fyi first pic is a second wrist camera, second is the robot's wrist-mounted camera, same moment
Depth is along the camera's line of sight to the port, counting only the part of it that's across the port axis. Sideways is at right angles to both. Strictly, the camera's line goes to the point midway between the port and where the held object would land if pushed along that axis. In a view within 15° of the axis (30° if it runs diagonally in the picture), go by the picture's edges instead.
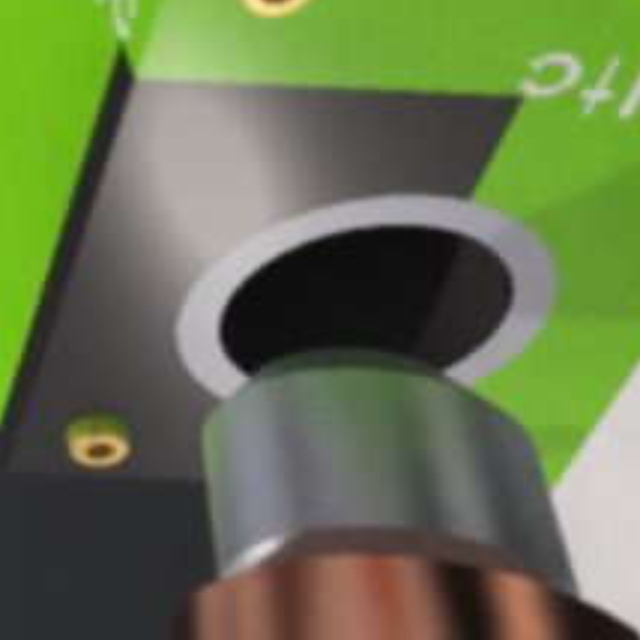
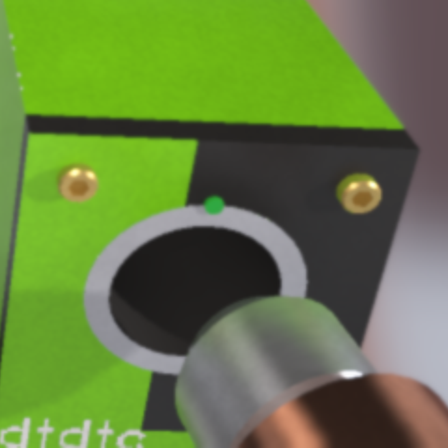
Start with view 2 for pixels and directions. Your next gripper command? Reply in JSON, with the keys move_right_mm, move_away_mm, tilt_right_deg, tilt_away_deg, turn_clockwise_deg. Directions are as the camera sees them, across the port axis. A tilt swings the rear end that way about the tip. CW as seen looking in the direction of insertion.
{"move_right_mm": -3.0, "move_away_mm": -1.5, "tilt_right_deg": -11, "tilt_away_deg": -1, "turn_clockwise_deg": 0}
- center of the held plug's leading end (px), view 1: (355, 407)
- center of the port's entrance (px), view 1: (363, 314)
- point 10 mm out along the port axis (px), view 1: (435, 471)
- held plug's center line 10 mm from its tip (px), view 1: (393, 587)
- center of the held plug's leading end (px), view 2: (245, 348)
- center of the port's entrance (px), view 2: (194, 293)
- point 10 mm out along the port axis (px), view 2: (226, 380)
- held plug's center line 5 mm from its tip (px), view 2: (273, 392)
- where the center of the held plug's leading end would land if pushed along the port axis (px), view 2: (224, 294)
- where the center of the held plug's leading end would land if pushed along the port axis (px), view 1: (314, 311)
